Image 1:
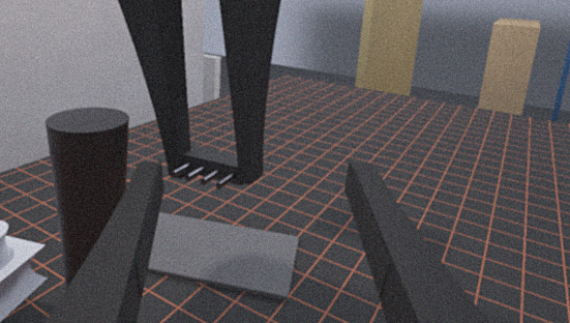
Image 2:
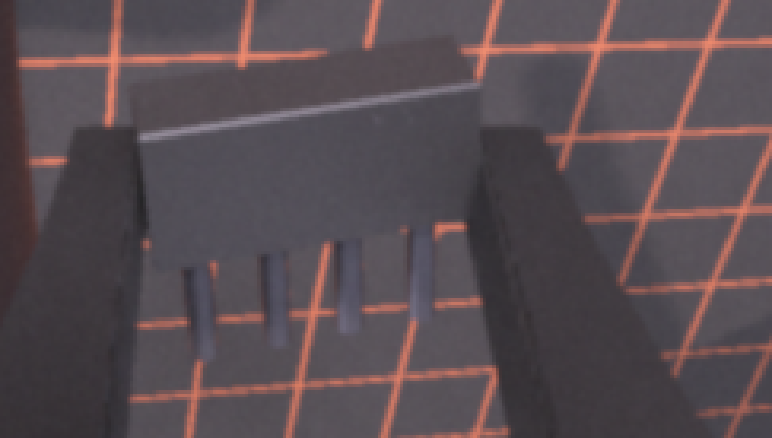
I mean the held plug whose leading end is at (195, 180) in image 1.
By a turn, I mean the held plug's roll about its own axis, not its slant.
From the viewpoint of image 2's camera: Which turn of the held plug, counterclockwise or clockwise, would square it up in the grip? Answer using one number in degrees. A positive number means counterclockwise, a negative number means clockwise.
-10
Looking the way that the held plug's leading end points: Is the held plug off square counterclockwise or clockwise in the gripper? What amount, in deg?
counterclockwise, 10°
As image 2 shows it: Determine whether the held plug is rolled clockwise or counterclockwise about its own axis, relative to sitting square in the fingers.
counterclockwise
